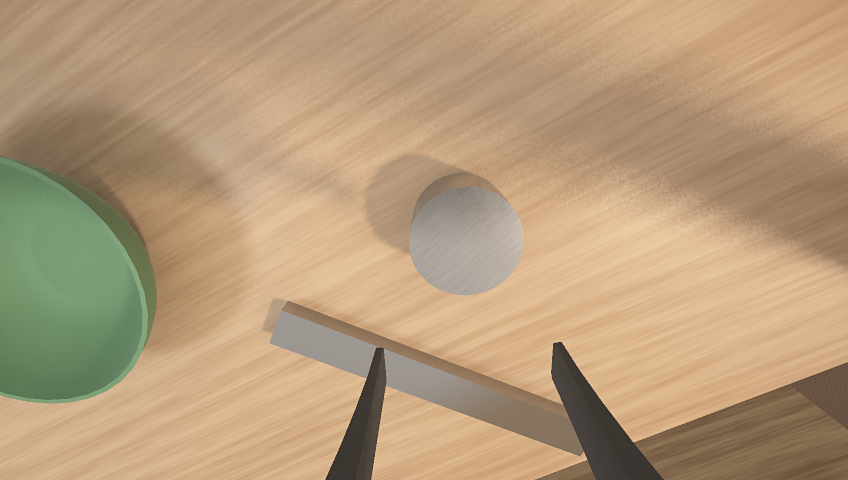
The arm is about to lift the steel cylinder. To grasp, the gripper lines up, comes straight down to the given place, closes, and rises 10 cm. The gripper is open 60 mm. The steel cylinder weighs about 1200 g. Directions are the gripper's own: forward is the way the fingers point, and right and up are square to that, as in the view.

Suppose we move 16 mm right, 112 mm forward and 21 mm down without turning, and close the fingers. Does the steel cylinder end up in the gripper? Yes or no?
No

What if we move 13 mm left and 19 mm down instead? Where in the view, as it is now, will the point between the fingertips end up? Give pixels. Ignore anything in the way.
[434, 404]

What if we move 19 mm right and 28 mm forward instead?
[506, 318]

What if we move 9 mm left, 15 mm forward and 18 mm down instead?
[442, 375]

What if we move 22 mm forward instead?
[463, 328]

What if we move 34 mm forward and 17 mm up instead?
[460, 277]

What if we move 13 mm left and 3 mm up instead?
[432, 355]

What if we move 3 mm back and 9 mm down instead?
[469, 387]

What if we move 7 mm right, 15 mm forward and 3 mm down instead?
[481, 342]
